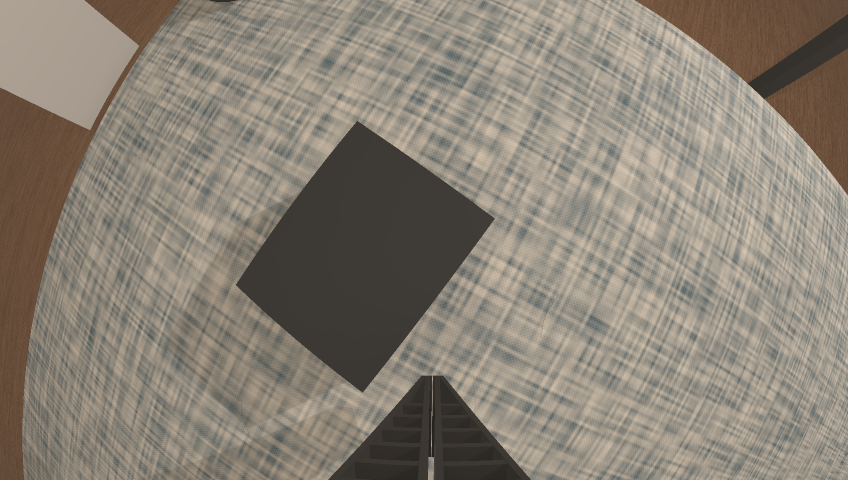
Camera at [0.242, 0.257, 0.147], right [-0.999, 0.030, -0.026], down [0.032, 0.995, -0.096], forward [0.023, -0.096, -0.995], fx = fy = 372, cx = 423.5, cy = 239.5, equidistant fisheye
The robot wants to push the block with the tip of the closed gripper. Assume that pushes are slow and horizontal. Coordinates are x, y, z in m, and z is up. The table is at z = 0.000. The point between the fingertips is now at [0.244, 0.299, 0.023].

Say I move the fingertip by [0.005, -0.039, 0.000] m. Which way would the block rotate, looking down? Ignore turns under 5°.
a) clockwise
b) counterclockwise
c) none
b
